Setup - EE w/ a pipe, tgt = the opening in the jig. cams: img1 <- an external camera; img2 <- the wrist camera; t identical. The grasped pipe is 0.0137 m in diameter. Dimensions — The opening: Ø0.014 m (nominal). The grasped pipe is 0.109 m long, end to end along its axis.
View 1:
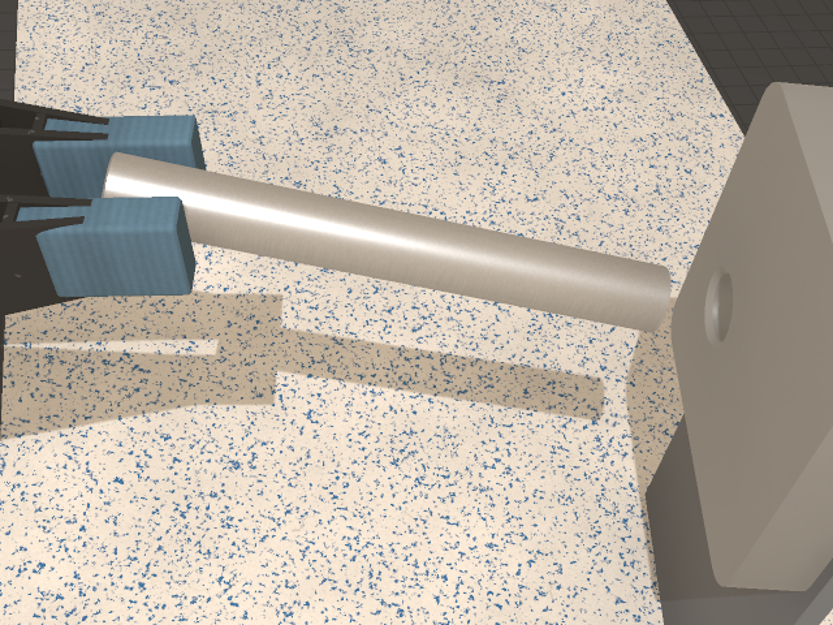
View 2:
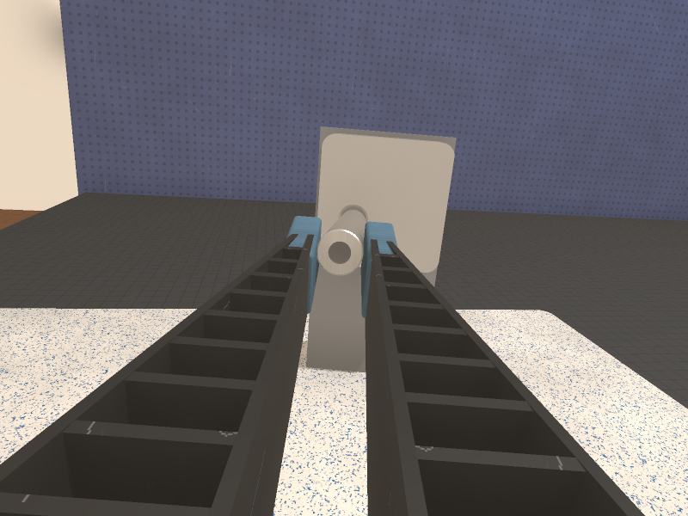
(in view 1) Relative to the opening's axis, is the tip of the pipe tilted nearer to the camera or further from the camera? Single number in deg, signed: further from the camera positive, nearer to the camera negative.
5
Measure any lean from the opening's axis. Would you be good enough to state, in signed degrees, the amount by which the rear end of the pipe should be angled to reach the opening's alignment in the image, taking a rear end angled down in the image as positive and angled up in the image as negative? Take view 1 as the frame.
+7°
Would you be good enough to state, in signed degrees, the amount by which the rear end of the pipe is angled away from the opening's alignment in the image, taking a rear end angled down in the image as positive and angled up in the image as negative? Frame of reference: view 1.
-7°
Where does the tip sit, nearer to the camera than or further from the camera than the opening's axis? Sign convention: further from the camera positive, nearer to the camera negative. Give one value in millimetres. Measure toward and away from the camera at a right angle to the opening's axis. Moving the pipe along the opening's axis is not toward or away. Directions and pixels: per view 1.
-0.6
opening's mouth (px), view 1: [718, 306]
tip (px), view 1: [656, 299]
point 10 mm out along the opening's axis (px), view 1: [670, 302]
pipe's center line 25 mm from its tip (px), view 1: [538, 275]
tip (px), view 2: [352, 222]
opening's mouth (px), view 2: [353, 219]
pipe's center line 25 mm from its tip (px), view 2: [351, 226]
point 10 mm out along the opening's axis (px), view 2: [352, 223]
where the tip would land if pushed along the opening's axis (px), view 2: [353, 217]
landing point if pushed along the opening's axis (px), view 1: [719, 304]
